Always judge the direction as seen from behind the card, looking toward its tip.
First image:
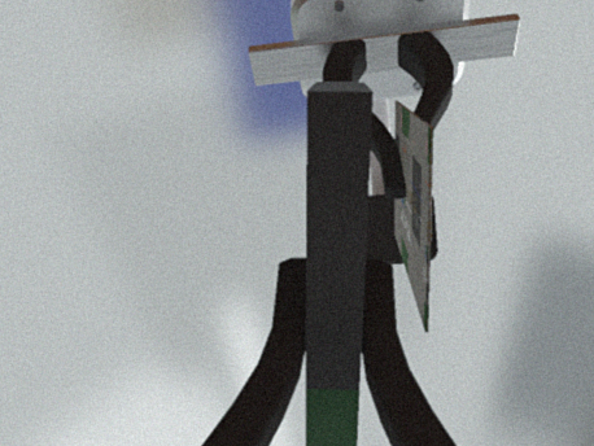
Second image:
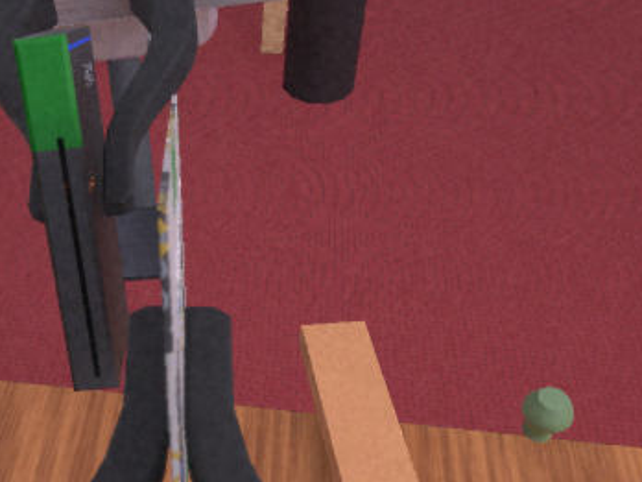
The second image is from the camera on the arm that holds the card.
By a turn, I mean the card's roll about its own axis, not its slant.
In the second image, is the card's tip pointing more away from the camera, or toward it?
Away
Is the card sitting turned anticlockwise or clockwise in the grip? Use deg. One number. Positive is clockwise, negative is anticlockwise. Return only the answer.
-3.4
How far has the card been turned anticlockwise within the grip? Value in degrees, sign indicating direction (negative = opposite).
3.4
